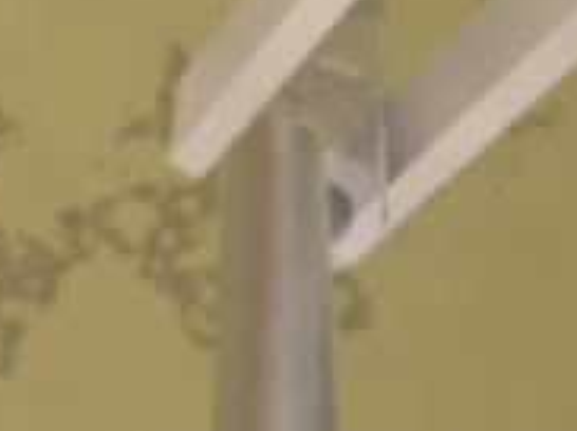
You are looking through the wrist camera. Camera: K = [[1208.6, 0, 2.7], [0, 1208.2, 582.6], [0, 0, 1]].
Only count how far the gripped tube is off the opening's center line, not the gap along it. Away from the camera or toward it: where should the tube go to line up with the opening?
Away from it
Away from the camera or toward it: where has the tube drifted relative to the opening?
Toward it
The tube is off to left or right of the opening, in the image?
Left
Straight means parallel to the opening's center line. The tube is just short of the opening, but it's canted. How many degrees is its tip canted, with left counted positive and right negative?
+2°
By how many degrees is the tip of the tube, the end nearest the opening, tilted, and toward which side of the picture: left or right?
2° to the left
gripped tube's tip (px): [273, 165]
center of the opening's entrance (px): [301, 218]
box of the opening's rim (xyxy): [250, 176, 354, 257]
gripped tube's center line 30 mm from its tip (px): [273, 356]
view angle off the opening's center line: 40 deg
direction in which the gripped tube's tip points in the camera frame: [0.12, -0.82, 0.56]
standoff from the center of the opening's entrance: 0 mm
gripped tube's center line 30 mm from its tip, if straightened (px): [261, 359]
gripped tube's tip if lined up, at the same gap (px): [301, 221]
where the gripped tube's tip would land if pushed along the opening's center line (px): [273, 163]
